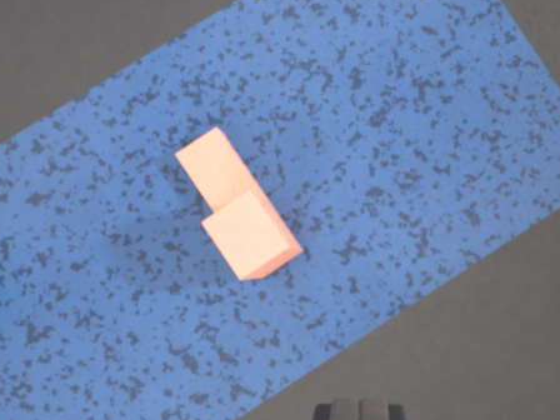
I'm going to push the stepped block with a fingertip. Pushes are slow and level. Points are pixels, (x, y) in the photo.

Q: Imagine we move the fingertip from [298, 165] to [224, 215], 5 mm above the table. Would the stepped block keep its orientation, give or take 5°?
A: No
